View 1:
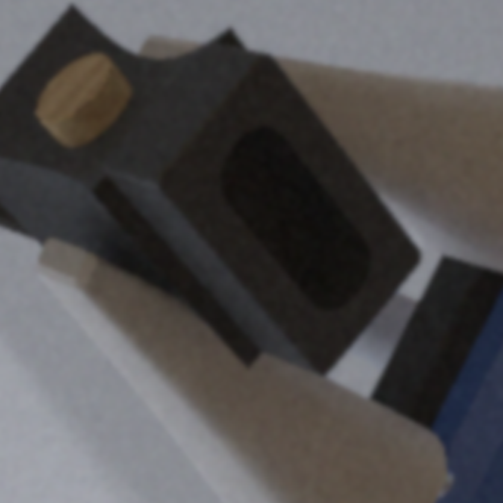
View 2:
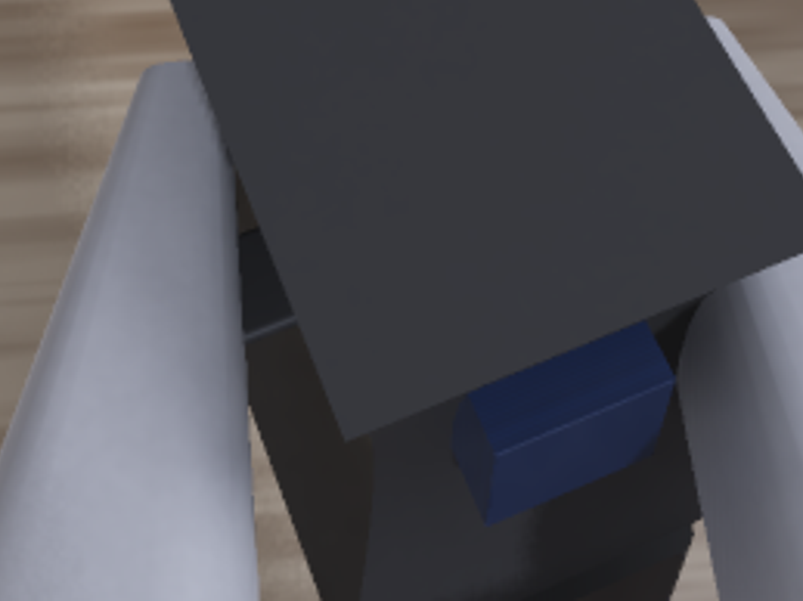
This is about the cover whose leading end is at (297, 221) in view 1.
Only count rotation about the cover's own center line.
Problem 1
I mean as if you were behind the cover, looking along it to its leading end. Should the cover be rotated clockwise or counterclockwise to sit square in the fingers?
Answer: Clockwise

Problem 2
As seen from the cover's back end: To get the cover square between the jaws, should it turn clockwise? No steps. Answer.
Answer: Yes
